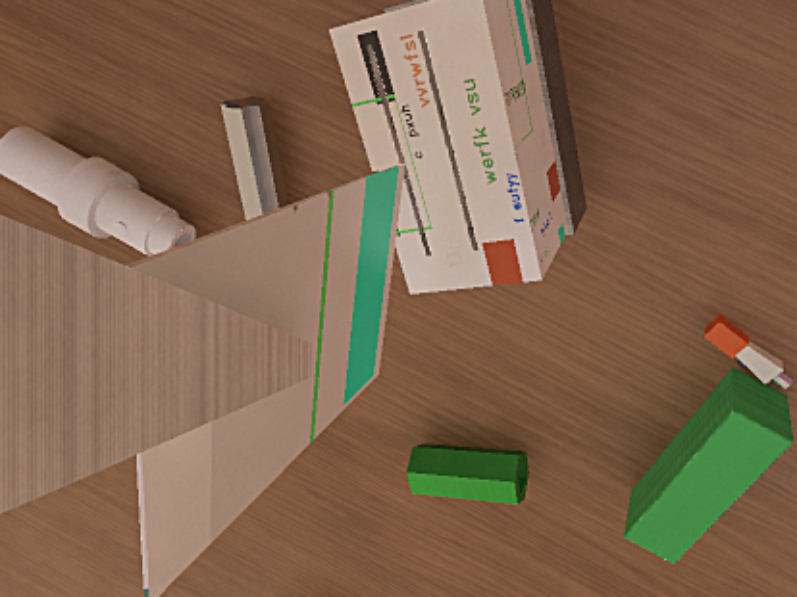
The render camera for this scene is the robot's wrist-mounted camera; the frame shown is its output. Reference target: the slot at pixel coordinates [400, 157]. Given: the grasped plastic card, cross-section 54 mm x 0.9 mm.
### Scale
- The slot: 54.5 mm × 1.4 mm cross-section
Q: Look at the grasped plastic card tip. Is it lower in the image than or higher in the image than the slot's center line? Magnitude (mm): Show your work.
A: Tip at x=389, y=275, slot at x=400, y=157
Gap along the axis ≈ 24.2 mm
Pushed straight in, it lands at x=425, y=239
Its miss has a component of 79.4 px toward the bottom of the picture
Scale that way ≈ 3.69 px/mm
Offset = 79.4 / 3.69 = 21.5 mm
=> 21.5 mm lower

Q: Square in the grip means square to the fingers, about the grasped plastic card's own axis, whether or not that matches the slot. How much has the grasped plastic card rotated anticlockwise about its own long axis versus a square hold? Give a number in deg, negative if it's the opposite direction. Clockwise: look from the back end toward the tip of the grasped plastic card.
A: -17

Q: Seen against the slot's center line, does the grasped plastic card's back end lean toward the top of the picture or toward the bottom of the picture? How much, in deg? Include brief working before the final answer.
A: Tip at x=389, y=275
50 mm back along its center line: x=280, y=354
If it were straight, that would be at x=282, y=386
The difference has a component of 31.9 px toward the top of the picture
At about 4.71 px/mm, that's 31.9 / 4.71 = 6.8 mm
Its back end leans asin(6.8 / 50) = 8° that way, so its tip points toward the bottom of the picture
=> 8 degrees up

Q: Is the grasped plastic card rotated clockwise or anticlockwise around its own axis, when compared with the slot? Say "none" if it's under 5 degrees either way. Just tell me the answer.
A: Clockwise
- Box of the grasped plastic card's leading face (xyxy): [376, 169, 404, 369]
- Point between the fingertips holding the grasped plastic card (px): x=284, y=360
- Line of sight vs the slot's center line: 28 degrees
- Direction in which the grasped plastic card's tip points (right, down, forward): [0.29, -0.38, 0.88]
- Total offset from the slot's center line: 22.3 mm
